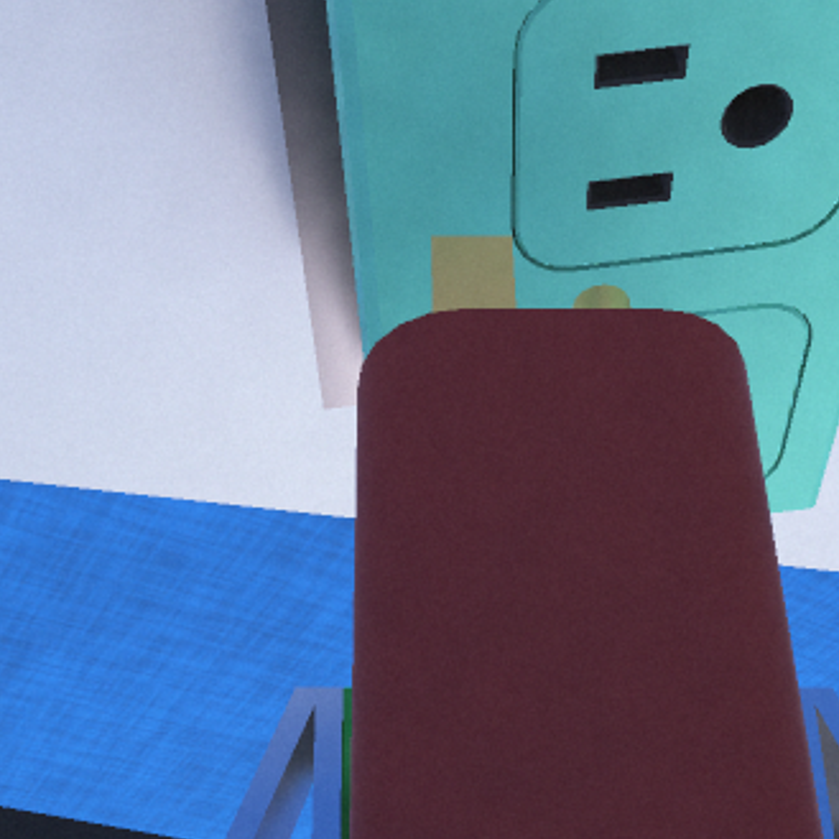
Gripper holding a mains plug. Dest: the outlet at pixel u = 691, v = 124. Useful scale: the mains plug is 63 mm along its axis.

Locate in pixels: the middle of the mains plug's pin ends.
[529, 303]
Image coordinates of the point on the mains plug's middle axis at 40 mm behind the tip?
[556, 712]
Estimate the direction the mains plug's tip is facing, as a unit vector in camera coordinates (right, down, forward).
[0.00, -0.87, 0.50]
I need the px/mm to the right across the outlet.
11.7
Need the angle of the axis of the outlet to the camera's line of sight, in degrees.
39°
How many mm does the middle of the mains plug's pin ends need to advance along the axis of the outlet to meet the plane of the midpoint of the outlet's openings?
20.1 mm
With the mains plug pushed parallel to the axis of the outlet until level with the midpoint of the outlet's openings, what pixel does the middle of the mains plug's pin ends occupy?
[495, 146]
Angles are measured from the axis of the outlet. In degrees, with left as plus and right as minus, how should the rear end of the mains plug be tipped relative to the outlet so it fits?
-6°
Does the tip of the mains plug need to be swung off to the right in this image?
No.
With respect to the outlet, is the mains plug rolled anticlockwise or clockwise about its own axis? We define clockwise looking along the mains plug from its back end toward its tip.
Clockwise
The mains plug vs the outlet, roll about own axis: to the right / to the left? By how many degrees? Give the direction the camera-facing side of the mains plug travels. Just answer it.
Right, 3°
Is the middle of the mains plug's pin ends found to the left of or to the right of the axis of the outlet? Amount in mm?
Left, 17.0 mm
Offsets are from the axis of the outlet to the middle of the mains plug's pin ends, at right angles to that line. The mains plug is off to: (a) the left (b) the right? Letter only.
a
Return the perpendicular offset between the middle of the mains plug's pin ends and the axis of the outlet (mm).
17.7 mm
